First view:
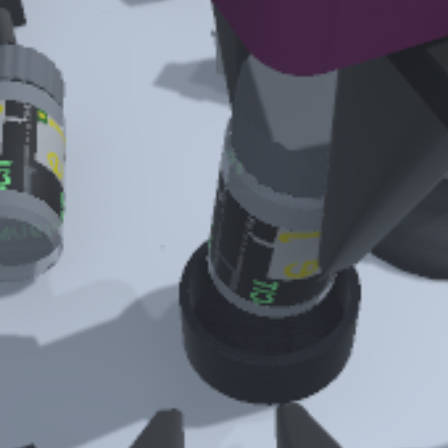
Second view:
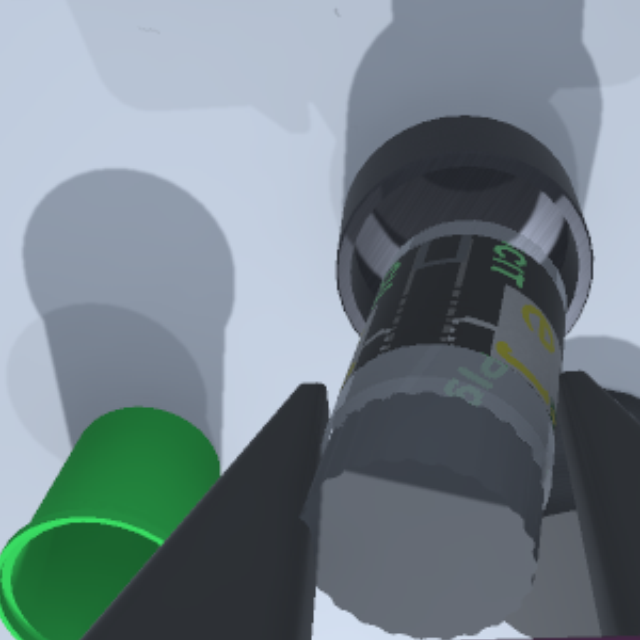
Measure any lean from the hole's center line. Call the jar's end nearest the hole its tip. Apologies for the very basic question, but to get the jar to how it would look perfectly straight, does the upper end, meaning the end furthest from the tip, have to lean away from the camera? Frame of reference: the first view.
Yes

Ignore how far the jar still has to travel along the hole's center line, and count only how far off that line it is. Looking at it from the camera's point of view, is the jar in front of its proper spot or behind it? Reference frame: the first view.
behind

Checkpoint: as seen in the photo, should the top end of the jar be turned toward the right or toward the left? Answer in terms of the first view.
left

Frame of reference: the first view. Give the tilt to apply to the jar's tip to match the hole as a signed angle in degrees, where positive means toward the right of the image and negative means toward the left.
+7°

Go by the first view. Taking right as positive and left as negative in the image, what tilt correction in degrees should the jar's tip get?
7°
